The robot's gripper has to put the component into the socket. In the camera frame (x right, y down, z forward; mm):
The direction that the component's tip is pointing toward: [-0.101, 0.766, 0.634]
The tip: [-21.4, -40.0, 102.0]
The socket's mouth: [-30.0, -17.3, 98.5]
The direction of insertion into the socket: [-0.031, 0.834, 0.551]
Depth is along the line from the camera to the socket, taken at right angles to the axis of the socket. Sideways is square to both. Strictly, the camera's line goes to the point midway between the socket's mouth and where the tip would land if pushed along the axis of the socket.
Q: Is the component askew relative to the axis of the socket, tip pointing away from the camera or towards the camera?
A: Away
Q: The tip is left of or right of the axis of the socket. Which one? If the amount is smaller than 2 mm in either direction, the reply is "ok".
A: Right
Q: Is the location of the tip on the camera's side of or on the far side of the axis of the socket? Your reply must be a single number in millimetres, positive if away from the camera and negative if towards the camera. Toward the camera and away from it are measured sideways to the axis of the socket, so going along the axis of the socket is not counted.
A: 13
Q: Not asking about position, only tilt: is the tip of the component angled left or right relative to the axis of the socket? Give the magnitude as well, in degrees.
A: 2.5° left
